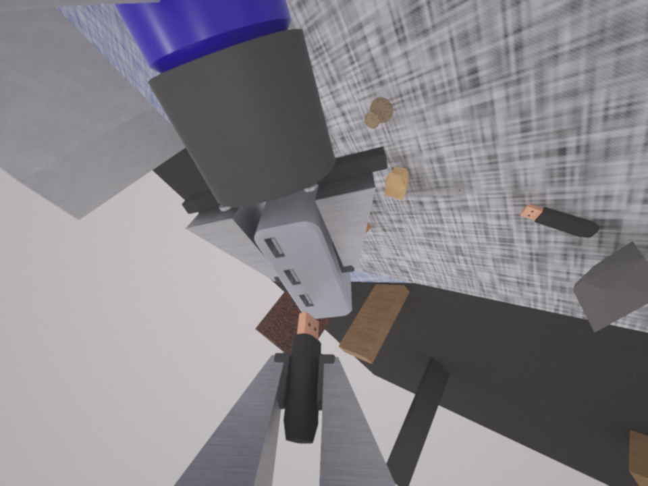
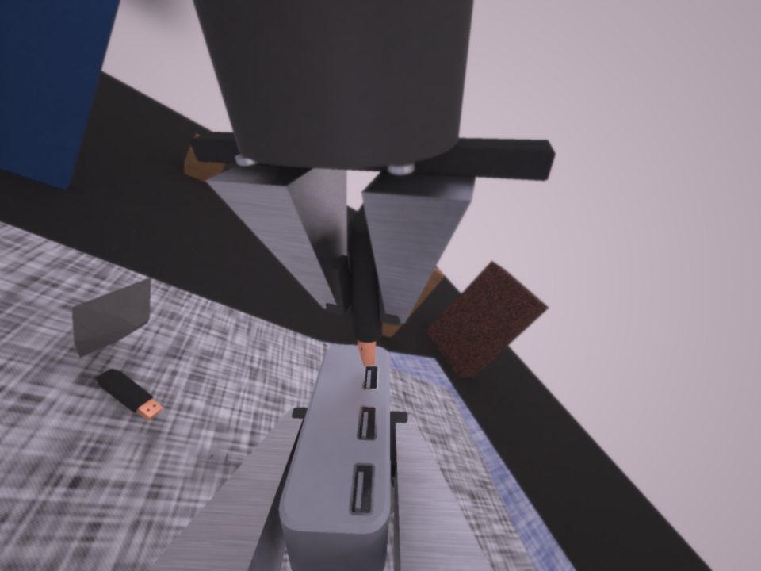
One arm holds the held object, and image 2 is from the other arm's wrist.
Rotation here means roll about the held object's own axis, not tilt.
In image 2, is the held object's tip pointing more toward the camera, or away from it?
away
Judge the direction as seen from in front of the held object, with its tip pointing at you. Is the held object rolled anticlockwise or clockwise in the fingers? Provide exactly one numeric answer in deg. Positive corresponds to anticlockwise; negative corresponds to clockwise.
-31
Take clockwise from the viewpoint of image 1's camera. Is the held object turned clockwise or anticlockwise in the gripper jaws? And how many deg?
31° anticlockwise
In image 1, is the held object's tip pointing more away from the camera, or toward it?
away
